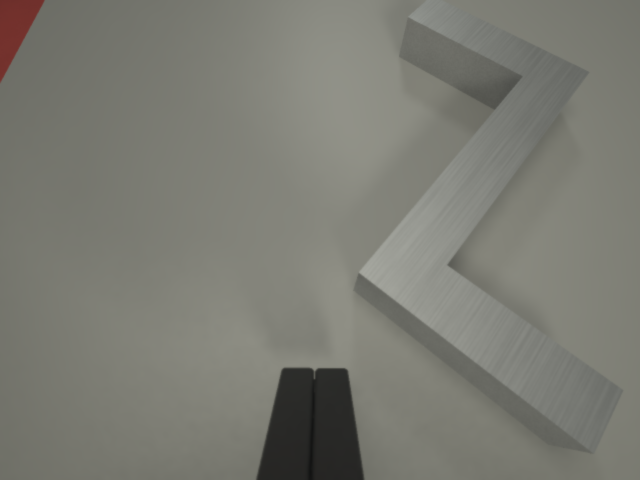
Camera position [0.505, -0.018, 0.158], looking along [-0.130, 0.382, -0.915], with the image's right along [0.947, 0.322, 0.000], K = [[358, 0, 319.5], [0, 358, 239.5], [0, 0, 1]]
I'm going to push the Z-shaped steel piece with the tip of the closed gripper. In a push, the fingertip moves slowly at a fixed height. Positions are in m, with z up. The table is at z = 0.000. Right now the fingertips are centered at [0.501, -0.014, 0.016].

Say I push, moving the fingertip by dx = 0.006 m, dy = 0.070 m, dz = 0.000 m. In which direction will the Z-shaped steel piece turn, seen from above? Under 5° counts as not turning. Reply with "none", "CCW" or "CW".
CW

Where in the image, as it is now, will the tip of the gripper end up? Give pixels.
[379, 224]

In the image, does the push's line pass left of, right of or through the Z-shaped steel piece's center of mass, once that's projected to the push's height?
Left of it
